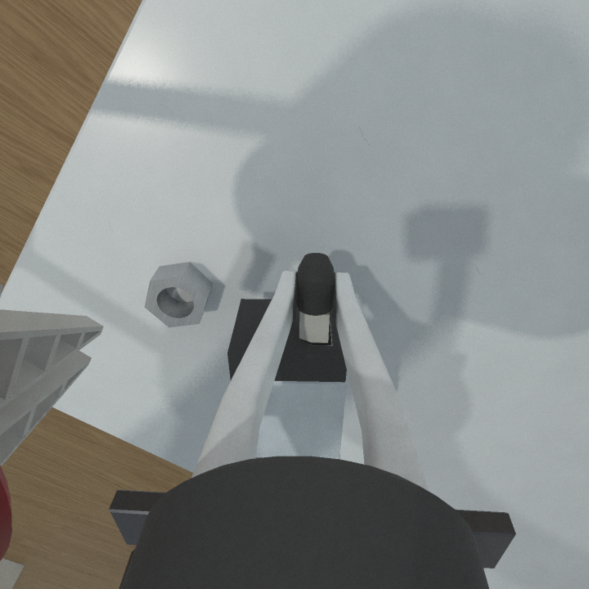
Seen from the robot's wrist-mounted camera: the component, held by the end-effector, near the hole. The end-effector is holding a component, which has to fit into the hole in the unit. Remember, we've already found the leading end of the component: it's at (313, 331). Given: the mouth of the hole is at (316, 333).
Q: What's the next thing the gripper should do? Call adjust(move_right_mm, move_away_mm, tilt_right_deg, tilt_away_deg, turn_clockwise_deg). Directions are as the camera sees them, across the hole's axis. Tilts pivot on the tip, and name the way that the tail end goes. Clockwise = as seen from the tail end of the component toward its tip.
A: adjust(1.4, 0.6, 0, -2, -2)
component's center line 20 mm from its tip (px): (314, 298)
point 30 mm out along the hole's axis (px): (318, 284)
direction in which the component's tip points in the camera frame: [0.00, 0.87, 0.50]
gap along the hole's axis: 1.6 mm
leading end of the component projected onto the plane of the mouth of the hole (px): (313, 333)
